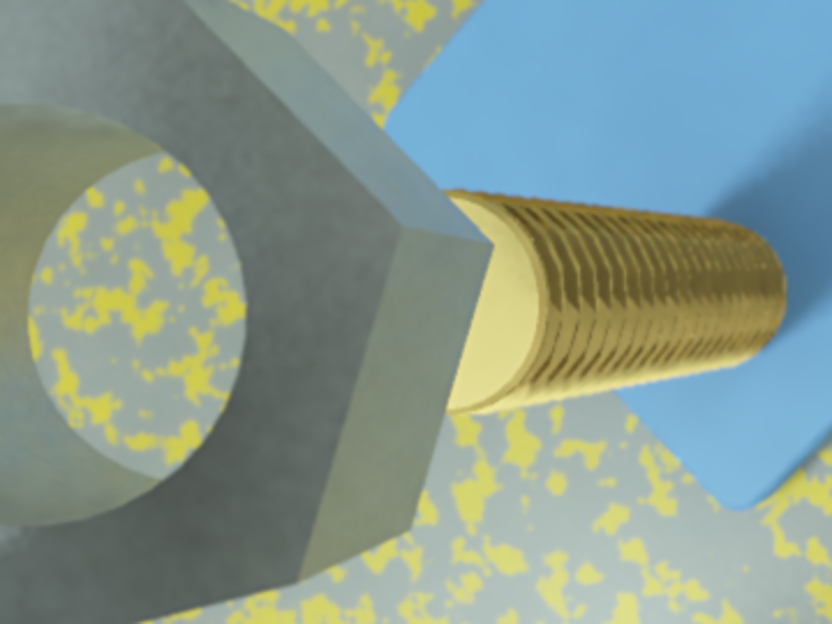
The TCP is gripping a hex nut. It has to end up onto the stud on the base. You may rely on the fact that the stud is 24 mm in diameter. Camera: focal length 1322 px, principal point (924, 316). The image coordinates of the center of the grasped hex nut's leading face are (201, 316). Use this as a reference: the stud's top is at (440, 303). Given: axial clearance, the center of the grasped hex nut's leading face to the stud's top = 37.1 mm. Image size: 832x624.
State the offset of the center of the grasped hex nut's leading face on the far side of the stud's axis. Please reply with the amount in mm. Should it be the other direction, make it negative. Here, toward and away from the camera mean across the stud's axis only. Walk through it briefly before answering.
Leading end at (201, 316), stud at (440, 303)
Gap along the axis ≈ 37.1 mm
Pushed straight on, it lands at (472, 304)
Its miss has a component of 31.7 px to the near side
Scale that way ≈ 8.87 px/mm
Offset = 31.7 / 8.87 = 3.6 mm
Final answer: -3.6

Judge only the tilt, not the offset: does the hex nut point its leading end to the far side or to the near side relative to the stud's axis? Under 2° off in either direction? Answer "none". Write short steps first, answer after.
If it were straight, the hex nut would be seen about 41° from end-on
It's seen about 26° from end-on
Its back end leans 41 - 26 = 15° to the near side, so its leading end points to the far side
Final answer: far side

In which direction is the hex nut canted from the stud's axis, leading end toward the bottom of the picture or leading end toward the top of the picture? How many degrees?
down, 1°

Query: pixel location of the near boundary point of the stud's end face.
(538, 299)

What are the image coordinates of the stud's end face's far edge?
(346, 307)

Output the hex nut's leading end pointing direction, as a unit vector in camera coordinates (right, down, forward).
[-0.05, 0.00, 1.00]

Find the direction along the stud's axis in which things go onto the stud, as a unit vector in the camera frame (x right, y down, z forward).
[0.21, -0.03, 0.98]

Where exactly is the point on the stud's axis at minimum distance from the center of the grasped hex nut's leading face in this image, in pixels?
(159, 313)
